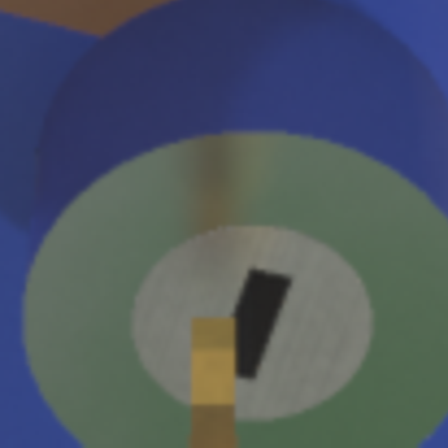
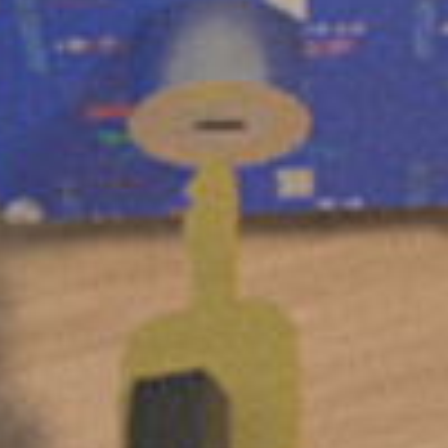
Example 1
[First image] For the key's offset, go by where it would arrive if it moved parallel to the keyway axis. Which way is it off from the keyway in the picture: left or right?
Left
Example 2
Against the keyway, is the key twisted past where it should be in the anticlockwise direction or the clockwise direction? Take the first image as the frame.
anticlockwise
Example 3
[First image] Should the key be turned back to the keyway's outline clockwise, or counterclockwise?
clockwise
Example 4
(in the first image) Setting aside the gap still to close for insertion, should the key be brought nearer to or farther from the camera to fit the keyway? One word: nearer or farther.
farther
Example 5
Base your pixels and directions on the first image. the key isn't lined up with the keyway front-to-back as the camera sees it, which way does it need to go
back, away from the camera
